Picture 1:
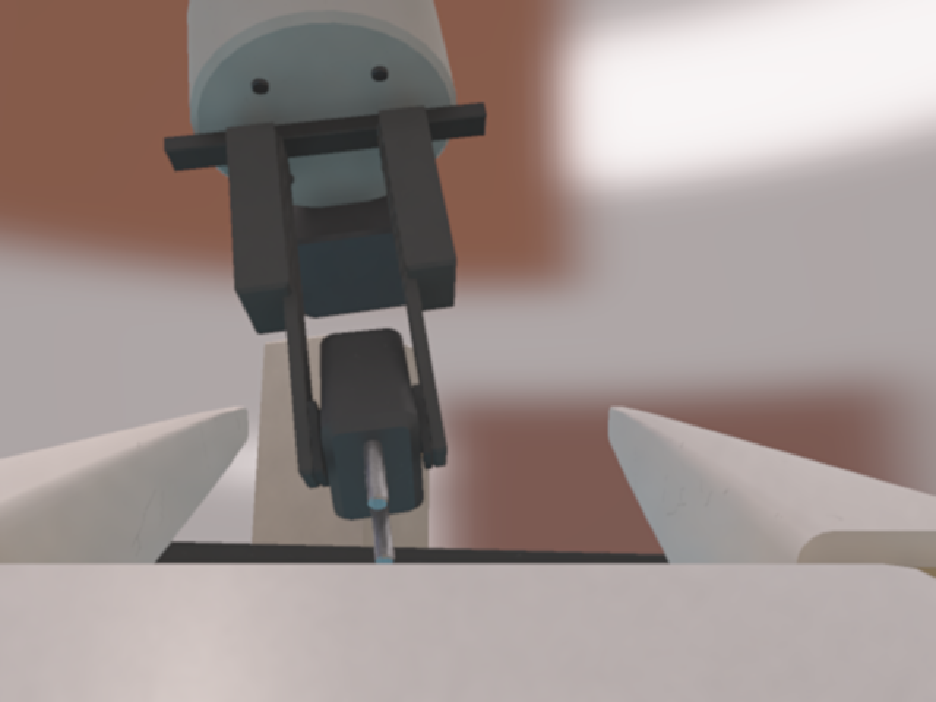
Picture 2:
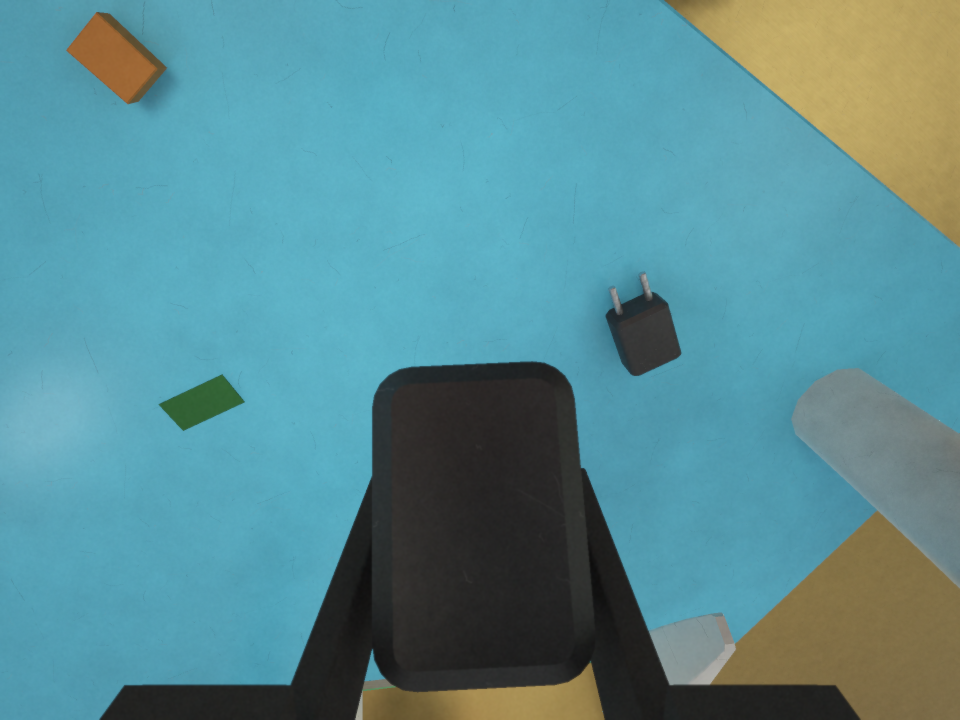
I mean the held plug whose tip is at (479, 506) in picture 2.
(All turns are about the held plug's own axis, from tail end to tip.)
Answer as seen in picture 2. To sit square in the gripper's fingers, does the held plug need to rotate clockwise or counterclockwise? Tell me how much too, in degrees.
2.6° clockwise
